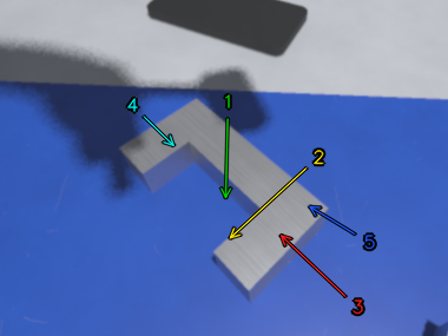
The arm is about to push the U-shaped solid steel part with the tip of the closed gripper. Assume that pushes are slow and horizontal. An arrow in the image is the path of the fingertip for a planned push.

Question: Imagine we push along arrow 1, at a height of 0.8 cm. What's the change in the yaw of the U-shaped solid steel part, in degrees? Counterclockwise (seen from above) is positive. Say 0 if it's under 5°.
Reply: 12
